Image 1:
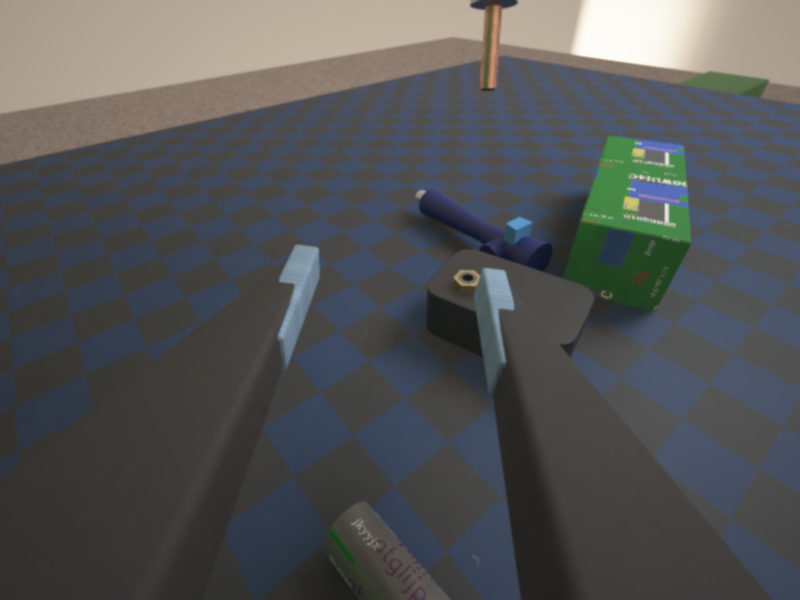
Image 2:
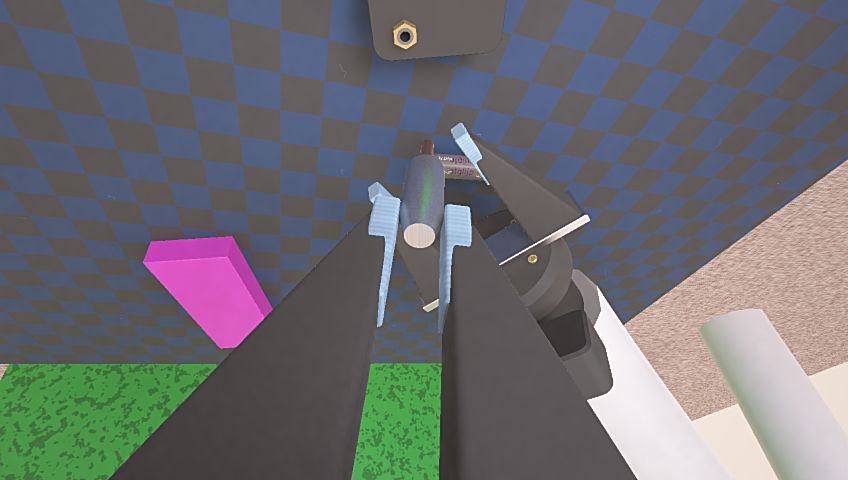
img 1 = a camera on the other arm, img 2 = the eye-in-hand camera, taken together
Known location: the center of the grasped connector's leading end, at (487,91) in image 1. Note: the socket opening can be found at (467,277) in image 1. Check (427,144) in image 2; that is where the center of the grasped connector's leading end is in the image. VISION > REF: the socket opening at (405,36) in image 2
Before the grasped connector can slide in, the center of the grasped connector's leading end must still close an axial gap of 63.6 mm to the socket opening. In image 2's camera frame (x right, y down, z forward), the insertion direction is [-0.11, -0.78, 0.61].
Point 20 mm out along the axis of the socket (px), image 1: (472,230)
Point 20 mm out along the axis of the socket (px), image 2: (409,61)
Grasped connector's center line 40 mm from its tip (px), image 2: (421,216)
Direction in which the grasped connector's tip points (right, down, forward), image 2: [0.05, -0.62, 0.78]
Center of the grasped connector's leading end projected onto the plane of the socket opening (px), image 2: (410,46)
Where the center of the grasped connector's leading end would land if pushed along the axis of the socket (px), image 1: (467,285)
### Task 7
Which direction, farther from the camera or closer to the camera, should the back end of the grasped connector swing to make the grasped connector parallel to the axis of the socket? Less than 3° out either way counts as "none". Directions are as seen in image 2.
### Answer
Farther
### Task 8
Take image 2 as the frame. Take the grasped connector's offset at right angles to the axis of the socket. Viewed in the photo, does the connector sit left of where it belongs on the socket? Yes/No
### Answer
No
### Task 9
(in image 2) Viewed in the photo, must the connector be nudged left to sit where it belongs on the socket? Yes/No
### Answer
Yes
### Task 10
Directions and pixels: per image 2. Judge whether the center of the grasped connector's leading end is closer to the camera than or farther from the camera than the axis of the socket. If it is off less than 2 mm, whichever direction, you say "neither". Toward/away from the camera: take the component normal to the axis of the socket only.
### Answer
Farther
